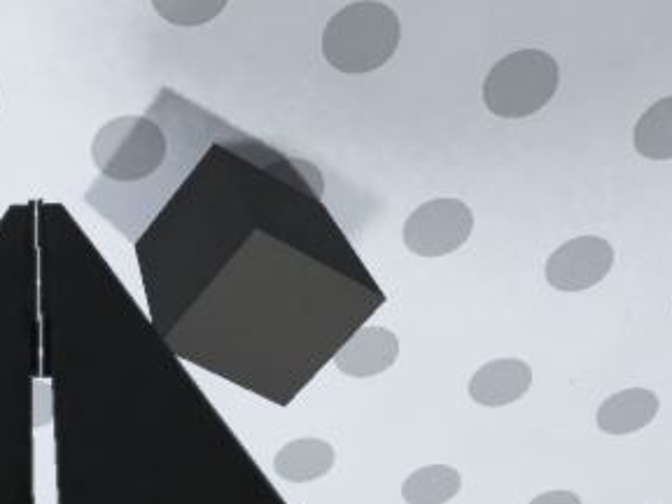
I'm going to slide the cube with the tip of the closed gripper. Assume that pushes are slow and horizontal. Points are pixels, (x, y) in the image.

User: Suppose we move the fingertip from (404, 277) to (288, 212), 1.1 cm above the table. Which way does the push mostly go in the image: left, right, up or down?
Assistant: left

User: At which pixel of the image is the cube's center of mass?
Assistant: (247, 269)

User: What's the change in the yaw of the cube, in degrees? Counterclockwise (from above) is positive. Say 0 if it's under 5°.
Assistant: 43
